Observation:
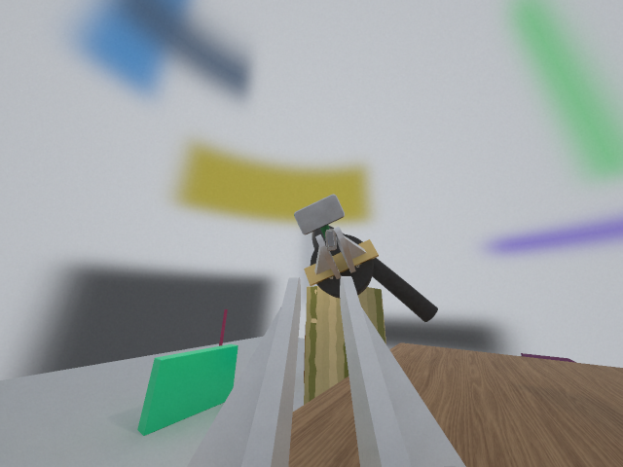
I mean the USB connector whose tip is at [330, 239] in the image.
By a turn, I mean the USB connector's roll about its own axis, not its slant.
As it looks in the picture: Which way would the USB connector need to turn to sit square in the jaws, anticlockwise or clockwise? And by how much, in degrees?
19° anticlockwise

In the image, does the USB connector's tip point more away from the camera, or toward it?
toward

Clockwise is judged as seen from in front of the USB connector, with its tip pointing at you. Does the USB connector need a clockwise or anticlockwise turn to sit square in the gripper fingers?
anticlockwise
